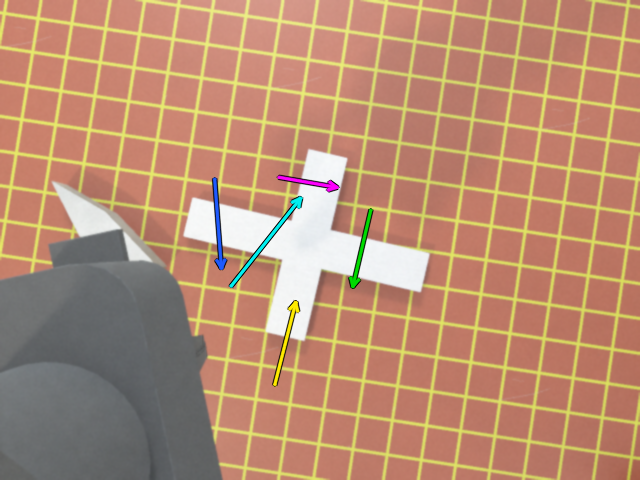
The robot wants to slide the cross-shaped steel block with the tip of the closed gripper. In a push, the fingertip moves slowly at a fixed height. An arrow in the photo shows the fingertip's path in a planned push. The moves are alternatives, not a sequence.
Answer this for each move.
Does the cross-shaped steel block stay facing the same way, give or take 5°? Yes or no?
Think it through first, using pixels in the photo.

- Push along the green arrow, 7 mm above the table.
Center of mass: [306, 244]
Path: [370, 210] to [352, 286]
Looking along the push, its line passes 38 mm left of the center of mass.
Pushing on the left turns it clockwise.
Answer: No

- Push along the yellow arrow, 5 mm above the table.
Center of mass: [306, 244]
Path: [274, 384] to [295, 302]
Looking along the push, its line passes 2 mm right of the center of mass.
That leaves almost no lever to turn it.
Answer: Yes
